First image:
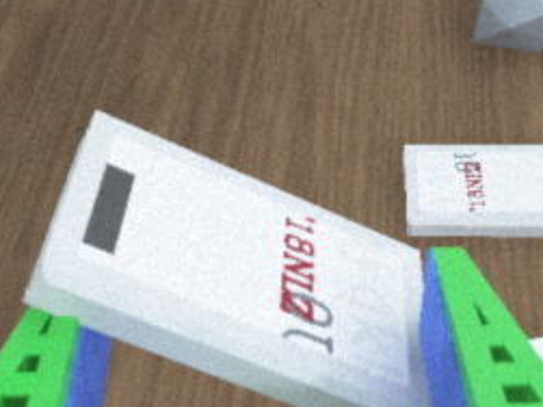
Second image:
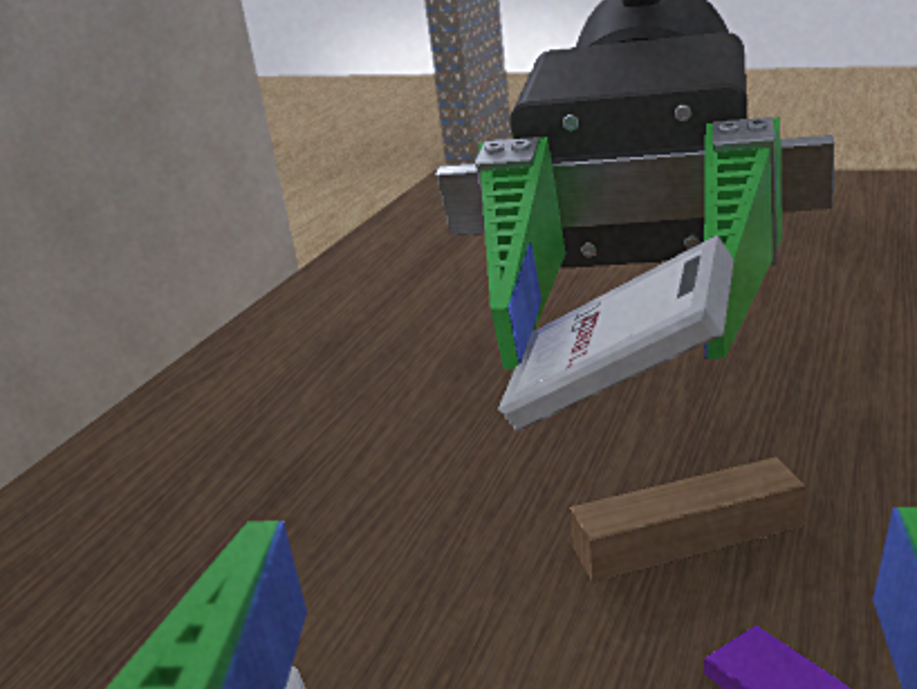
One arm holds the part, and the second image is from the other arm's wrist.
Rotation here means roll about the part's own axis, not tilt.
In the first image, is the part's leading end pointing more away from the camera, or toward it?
Away

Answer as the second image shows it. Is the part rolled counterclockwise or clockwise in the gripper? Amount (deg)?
Counterclockwise, 28 degrees
